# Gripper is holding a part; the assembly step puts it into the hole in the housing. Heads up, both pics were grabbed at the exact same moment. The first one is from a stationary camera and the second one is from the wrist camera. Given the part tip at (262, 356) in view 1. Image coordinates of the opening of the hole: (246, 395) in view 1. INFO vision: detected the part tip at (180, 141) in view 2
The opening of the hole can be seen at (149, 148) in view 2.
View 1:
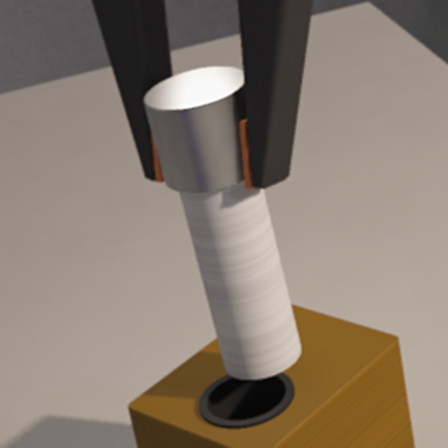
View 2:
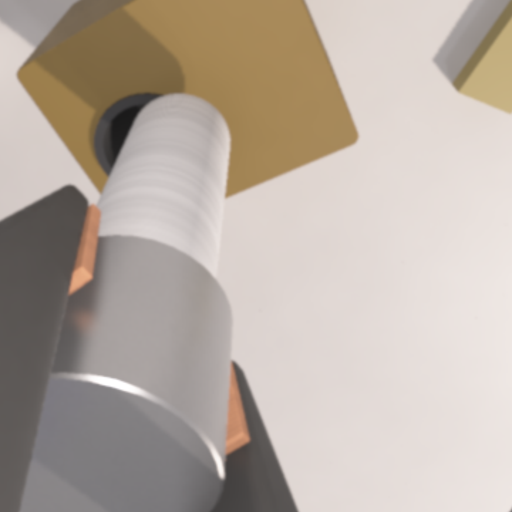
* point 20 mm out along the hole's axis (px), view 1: (237, 351)
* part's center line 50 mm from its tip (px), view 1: (234, 244)
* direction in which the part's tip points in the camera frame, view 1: [0.18, 0.93, 0.33]
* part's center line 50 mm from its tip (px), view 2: (156, 229)
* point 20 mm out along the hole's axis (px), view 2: (141, 178)
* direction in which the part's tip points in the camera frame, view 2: [0.14, -0.55, 0.82]
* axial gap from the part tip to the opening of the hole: 9 mm
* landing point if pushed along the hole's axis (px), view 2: (182, 128)
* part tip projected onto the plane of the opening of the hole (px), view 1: (266, 377)
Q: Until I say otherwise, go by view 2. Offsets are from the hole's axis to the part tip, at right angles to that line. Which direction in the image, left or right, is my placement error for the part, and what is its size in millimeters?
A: Right, 9 mm
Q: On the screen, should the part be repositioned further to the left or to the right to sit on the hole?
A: It should be repositioned further to the left.
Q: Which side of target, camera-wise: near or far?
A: Near.
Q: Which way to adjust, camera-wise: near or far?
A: Far.
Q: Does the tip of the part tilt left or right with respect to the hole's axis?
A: right
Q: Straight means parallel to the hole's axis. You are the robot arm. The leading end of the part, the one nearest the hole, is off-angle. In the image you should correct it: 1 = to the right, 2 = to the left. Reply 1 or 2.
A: 2
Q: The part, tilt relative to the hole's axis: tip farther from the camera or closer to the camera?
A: farther
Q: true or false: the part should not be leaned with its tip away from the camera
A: true
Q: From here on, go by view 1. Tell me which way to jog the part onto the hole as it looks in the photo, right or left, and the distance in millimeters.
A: Left, 9 millimeters
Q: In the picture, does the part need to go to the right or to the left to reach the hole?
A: It needs to go to the left.
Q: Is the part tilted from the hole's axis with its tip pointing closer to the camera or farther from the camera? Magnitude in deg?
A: closer, 1.9°
